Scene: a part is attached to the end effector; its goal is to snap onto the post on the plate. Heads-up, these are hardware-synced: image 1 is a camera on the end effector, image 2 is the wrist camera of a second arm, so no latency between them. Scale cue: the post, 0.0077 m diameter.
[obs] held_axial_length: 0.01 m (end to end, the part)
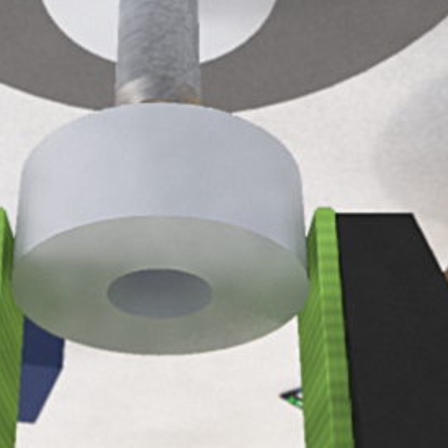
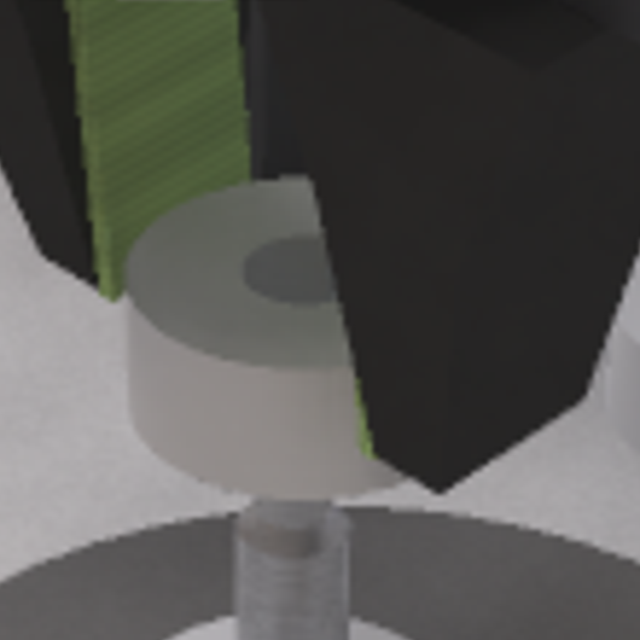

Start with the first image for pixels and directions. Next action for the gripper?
Move the part 0.6 mm away from the camera. Then slide it straight on.
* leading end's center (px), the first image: (161, 188)
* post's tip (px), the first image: (157, 116)
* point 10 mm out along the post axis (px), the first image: (156, 208)
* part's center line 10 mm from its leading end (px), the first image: (160, 293)
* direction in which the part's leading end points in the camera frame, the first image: [0.01, -0.87, 0.49]
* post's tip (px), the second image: (294, 507)
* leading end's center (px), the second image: (306, 400)
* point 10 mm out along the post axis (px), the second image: (296, 380)
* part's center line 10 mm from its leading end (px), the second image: (306, 271)
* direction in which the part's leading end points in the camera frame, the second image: [-0.02, 0.88, 0.47]
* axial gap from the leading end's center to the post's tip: 8.4 mm
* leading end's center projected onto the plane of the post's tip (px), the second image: (304, 506)
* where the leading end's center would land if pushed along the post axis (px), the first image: (161, 112)
